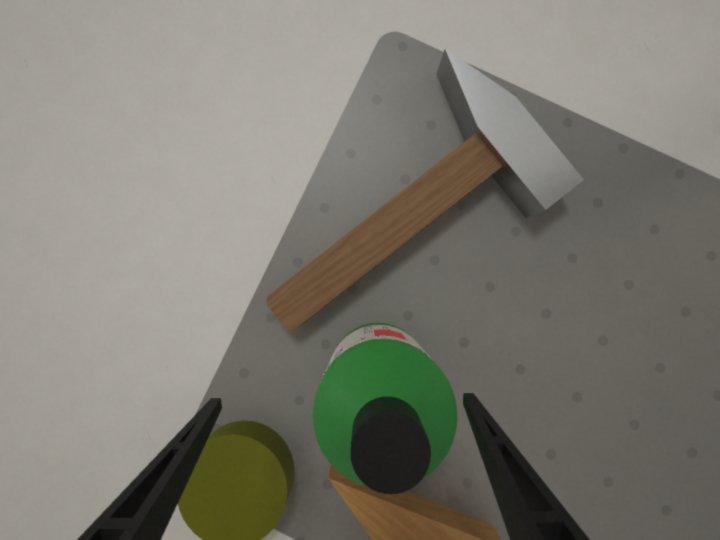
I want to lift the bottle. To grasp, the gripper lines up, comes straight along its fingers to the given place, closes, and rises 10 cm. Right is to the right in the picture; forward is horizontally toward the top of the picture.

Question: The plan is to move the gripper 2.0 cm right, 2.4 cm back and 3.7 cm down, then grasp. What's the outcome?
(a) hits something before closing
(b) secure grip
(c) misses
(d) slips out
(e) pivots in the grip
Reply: b

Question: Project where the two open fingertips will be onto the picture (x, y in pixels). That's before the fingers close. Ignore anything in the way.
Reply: (291, 430) and (486, 426)
